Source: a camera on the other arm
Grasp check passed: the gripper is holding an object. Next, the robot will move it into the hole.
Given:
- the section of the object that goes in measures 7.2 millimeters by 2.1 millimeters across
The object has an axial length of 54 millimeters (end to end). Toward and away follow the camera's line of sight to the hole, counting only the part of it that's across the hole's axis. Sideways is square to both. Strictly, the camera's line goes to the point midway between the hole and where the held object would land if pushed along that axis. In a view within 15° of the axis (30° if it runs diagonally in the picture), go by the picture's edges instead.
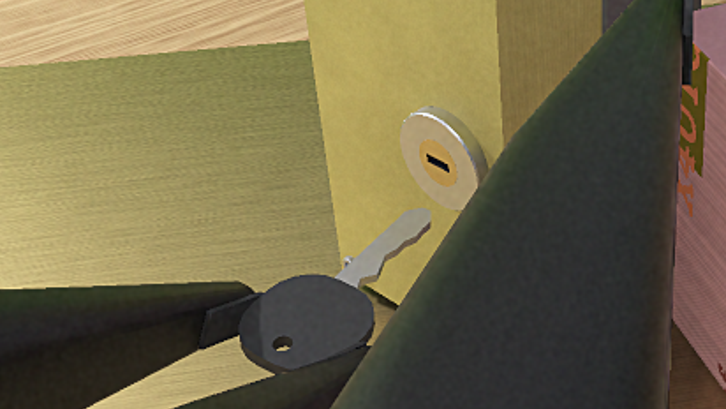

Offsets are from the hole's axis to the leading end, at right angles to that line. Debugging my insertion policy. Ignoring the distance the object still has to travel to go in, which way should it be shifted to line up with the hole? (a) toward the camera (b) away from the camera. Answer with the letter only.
b

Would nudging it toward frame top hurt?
No

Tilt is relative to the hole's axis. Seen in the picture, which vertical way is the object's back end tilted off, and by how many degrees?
Down, 7.5°

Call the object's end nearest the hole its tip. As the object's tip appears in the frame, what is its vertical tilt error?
Tip tilted up

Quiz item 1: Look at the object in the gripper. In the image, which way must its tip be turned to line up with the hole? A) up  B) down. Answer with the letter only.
B

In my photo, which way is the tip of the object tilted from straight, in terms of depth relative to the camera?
Away from the camera

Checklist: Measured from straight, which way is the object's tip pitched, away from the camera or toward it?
The tip is pitched 7.2° away from the camera.
